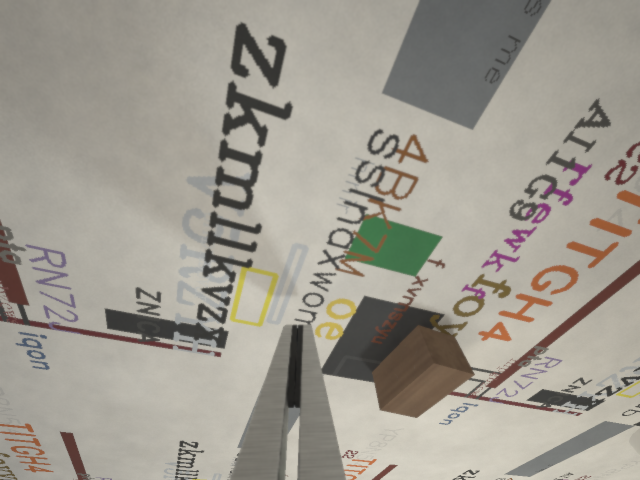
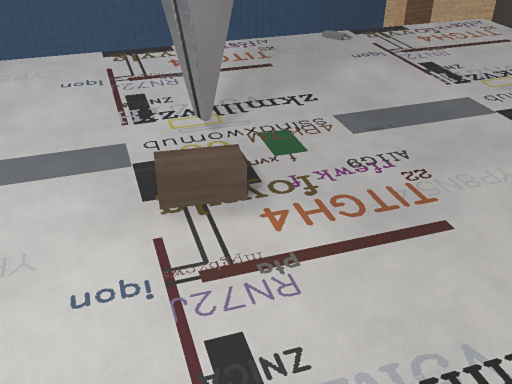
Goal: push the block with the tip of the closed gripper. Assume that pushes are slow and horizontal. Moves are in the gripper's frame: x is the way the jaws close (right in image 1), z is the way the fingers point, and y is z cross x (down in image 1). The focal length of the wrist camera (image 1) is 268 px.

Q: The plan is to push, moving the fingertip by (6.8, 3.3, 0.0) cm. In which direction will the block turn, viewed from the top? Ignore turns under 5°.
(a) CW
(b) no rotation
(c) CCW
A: a

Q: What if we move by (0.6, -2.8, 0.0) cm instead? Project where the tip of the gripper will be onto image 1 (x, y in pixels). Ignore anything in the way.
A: (311, 277)

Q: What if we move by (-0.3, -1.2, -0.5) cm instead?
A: (289, 318)

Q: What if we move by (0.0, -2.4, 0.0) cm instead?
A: (295, 286)
